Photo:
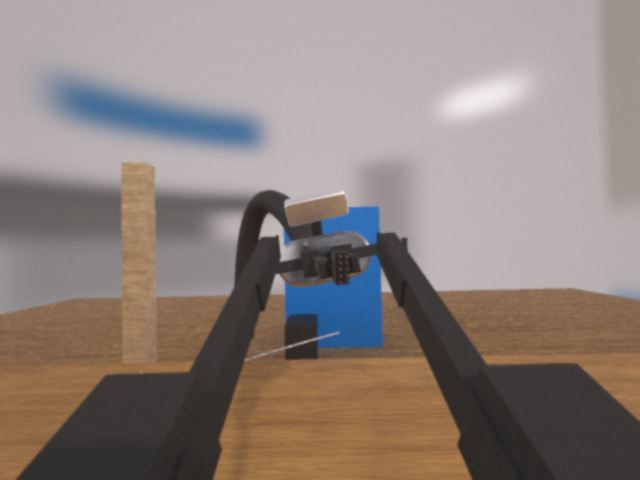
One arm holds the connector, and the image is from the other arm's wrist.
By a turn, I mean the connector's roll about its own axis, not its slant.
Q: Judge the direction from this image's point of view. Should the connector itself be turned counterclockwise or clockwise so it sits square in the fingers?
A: Counterclockwise
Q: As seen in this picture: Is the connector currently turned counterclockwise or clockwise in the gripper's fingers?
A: Clockwise
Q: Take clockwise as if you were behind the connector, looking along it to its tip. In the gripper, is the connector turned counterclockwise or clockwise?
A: Counterclockwise
